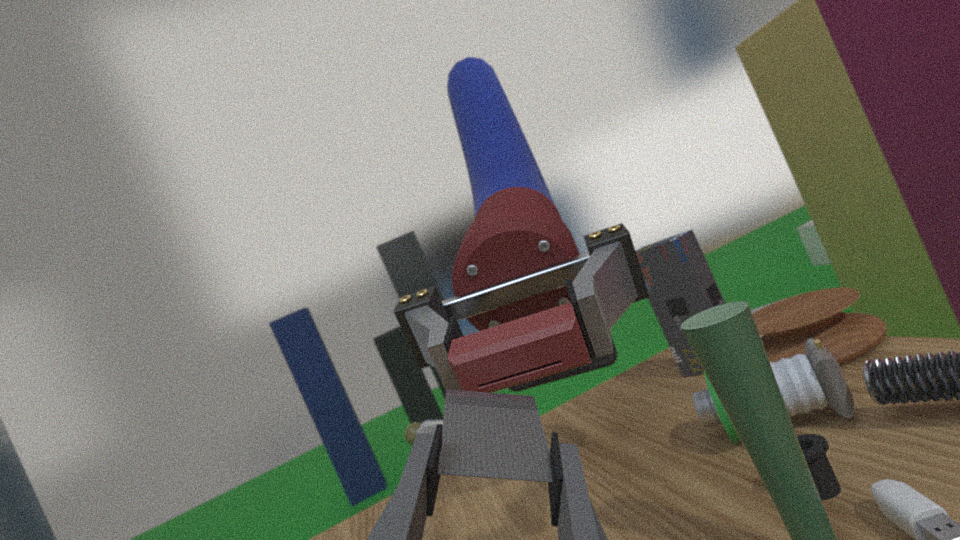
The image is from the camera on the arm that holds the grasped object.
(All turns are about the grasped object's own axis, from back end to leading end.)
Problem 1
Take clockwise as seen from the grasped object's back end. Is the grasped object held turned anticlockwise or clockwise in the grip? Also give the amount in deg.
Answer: clockwise, 3 degrees
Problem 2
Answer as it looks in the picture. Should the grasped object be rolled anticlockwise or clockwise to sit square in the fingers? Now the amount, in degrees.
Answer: anticlockwise, 3 degrees
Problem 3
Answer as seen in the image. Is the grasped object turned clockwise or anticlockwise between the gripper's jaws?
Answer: clockwise
